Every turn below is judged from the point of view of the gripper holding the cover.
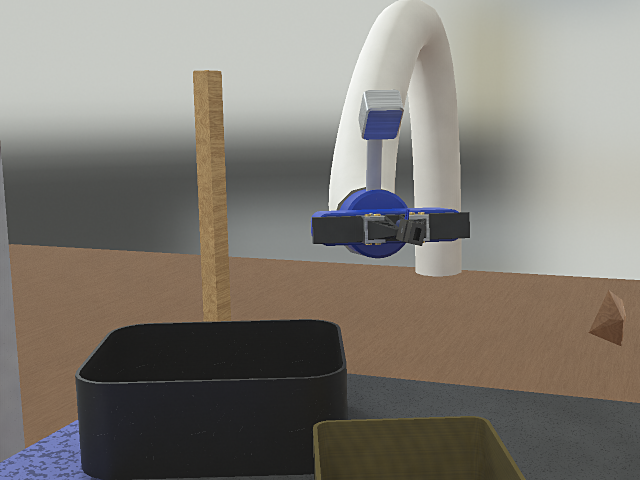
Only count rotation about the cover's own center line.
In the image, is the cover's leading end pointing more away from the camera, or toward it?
toward

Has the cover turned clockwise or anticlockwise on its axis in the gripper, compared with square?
anticlockwise

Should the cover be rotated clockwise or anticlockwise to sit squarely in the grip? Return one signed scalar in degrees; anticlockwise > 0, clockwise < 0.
-14
